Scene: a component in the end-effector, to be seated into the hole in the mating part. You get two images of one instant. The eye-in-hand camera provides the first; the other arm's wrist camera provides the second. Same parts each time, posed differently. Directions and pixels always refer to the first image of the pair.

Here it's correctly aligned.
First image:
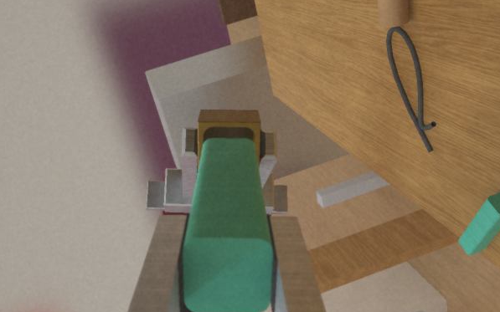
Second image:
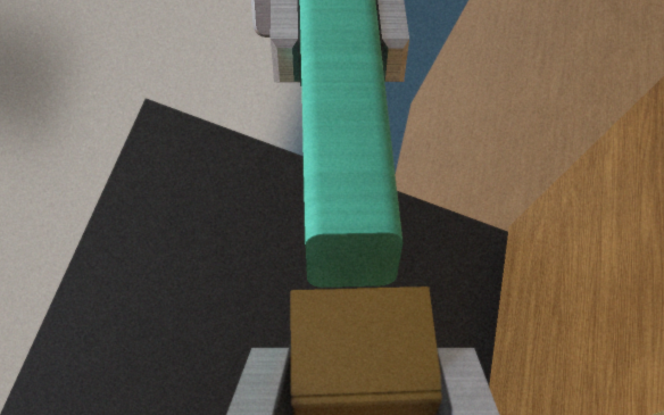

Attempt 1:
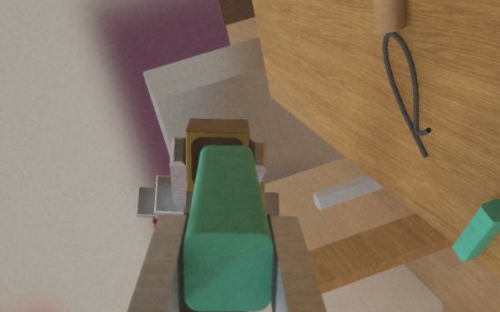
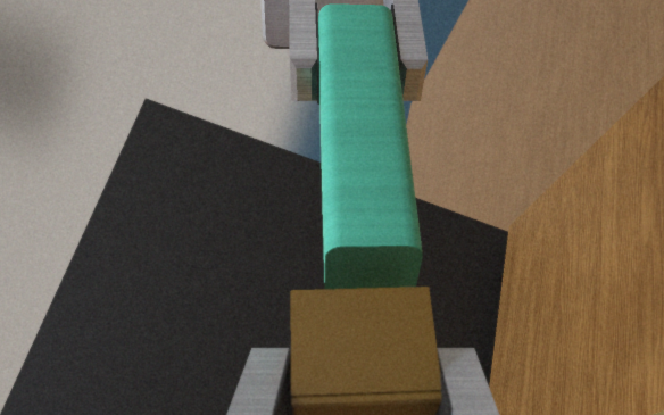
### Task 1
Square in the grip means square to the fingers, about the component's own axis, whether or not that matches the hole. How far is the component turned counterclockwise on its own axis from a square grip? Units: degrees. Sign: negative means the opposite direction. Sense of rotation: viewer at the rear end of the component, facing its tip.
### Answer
0.0
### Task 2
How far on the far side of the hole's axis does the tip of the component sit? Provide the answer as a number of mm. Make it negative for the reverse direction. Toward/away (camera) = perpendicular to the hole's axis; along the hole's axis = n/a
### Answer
-0.7
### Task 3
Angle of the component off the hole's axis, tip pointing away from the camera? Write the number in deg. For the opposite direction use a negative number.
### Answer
+2.7
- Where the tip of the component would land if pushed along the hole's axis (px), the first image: [226, 161]

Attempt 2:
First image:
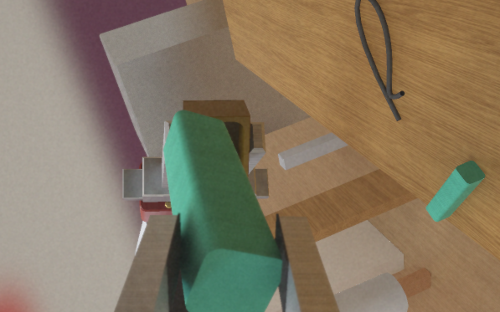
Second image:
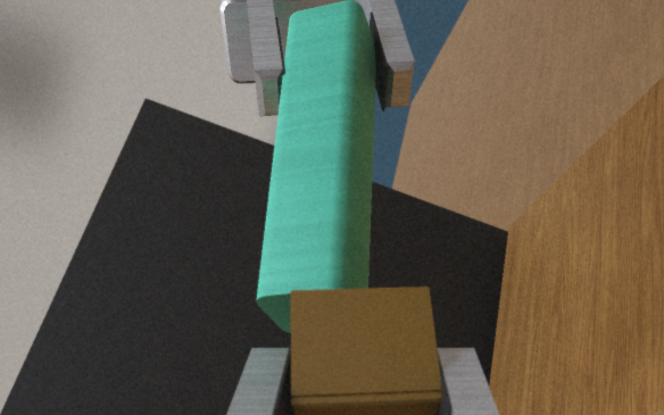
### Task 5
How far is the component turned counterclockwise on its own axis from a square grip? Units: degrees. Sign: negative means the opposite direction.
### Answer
-19.9
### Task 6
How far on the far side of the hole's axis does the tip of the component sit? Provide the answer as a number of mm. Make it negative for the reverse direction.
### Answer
-7.2
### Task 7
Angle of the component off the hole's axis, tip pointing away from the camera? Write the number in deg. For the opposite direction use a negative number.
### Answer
-5.3
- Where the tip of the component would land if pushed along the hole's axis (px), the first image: [194, 134]

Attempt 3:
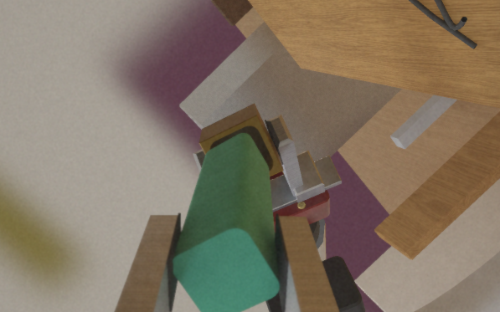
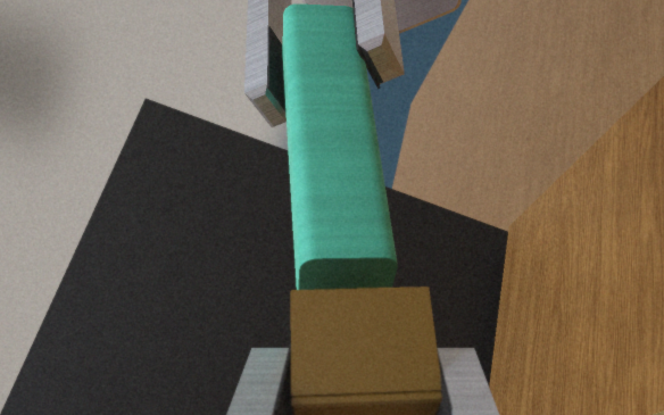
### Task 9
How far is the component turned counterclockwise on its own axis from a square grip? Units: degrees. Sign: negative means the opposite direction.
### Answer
+30.9
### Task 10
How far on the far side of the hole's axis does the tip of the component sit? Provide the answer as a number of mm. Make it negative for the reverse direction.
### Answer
-0.2
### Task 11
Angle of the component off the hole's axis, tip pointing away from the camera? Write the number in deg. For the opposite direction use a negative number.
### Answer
+0.4
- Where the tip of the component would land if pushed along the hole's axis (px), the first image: [236, 156]

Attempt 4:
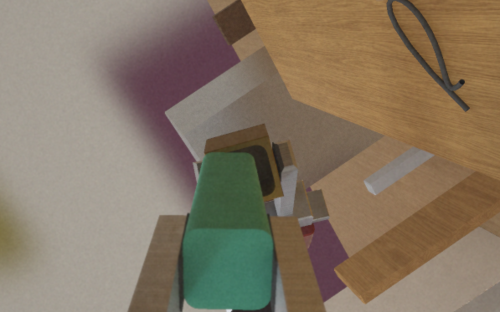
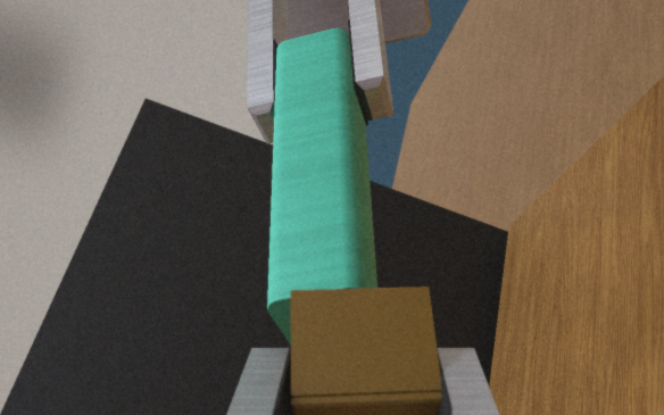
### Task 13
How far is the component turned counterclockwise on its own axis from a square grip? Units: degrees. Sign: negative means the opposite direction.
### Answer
0.0
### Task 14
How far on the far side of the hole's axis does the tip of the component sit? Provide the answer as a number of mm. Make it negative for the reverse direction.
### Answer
+0.4
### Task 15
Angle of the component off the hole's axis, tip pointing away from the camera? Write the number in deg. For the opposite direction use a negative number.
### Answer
+3.2
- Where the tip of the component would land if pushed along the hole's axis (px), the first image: [228, 176]

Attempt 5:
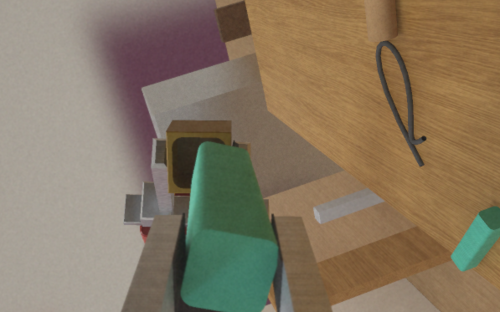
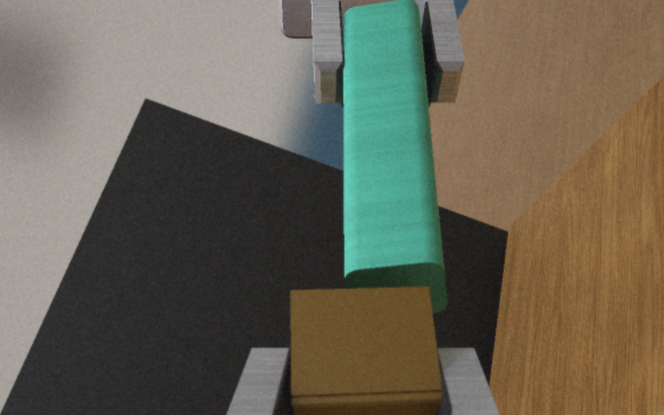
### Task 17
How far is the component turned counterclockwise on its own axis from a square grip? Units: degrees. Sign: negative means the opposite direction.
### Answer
-11.9
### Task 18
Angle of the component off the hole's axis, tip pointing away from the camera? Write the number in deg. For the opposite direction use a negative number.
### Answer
+0.7
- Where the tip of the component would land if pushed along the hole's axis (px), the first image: [220, 165]
